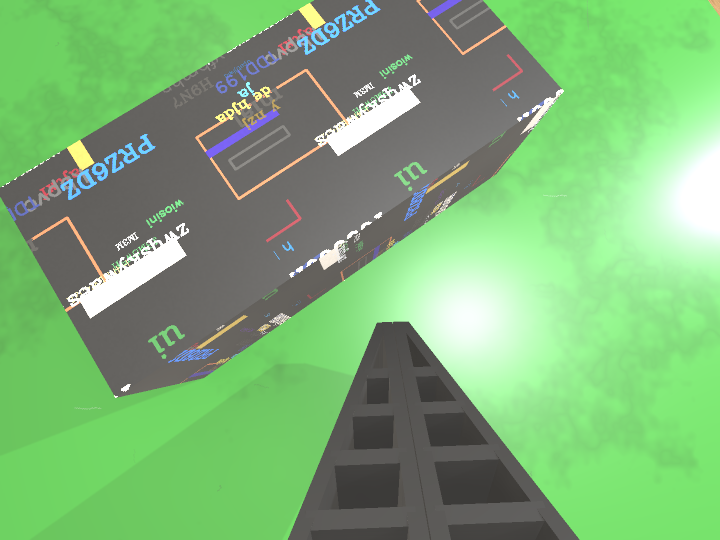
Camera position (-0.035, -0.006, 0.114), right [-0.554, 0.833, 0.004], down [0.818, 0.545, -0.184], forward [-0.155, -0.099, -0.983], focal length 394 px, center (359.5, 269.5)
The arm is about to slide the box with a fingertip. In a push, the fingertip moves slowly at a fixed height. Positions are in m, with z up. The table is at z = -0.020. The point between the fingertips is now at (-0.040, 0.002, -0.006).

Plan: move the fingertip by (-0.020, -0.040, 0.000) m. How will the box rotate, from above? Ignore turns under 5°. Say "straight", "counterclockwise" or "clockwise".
straight

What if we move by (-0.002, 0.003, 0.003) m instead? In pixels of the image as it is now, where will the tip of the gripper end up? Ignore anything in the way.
(404, 345)
